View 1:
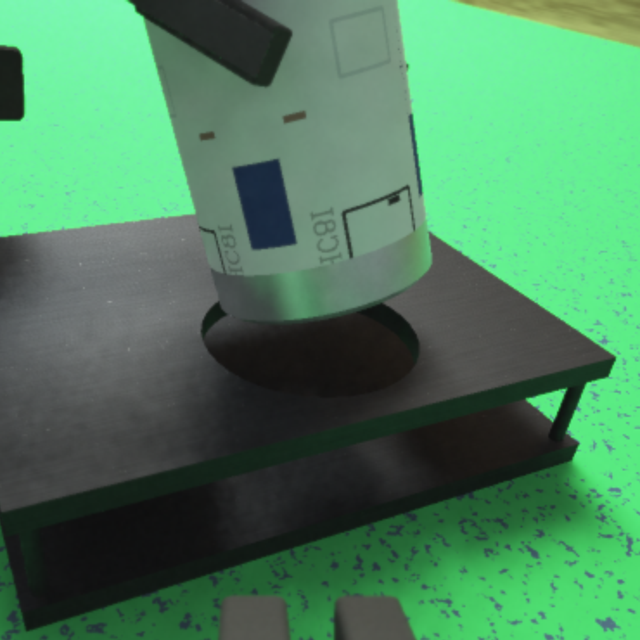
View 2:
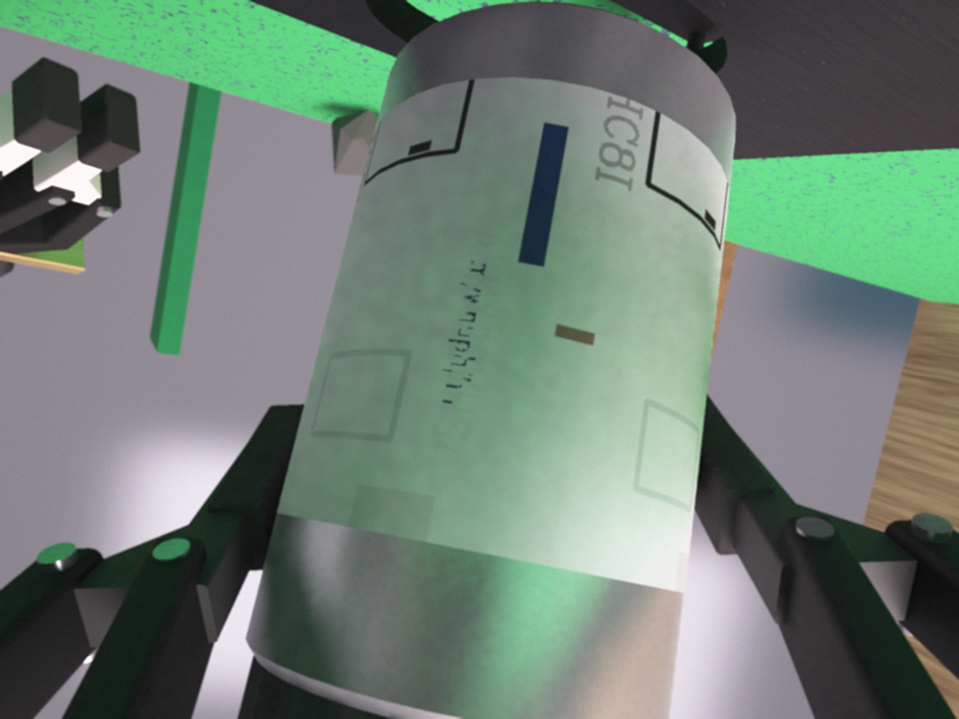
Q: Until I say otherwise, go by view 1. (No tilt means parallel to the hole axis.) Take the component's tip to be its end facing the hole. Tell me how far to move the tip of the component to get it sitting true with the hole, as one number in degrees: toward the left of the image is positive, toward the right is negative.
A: 18°
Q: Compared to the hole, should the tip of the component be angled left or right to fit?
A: Left.
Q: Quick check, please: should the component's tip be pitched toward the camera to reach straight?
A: No
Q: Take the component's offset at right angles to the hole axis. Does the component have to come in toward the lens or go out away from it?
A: in
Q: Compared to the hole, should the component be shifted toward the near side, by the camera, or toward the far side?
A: Toward the near side, 5 mm.
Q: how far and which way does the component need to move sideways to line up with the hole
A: 2 mm left
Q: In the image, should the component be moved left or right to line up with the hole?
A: Left
